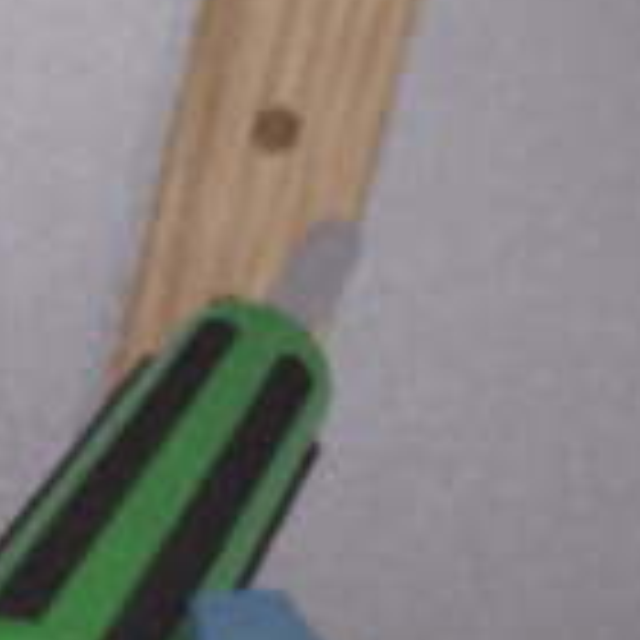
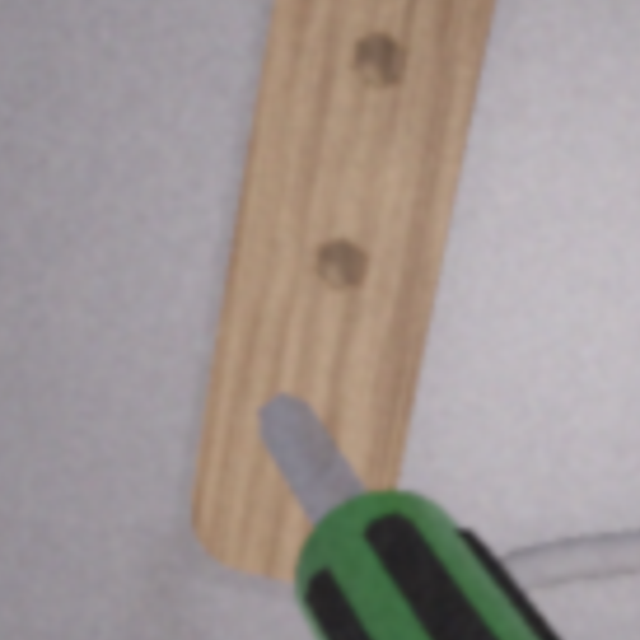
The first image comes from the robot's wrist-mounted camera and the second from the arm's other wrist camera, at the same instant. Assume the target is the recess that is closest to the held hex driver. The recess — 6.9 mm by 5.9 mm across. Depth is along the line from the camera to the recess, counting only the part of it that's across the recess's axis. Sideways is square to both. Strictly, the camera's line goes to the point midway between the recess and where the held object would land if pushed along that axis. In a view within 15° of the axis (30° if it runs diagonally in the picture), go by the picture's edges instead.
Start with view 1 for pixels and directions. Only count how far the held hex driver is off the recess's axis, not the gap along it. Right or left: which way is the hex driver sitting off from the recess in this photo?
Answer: right
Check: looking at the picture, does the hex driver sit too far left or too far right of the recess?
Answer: Too far right
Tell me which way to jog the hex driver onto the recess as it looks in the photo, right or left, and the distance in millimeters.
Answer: Left, 1.5 millimeters
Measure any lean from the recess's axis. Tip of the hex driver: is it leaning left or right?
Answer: Right.
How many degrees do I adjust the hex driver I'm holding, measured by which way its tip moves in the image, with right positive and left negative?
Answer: -18.7°
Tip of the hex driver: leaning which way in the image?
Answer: Right
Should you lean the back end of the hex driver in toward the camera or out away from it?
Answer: away
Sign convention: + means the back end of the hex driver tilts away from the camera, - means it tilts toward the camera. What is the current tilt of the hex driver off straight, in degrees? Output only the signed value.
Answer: -9.2
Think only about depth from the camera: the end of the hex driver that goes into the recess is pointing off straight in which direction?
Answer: Away from the camera
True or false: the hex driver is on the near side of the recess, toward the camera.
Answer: True
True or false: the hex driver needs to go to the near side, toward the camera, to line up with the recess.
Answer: False
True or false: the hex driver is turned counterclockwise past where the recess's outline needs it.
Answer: True
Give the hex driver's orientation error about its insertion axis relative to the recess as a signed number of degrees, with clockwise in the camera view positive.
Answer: -13.0°
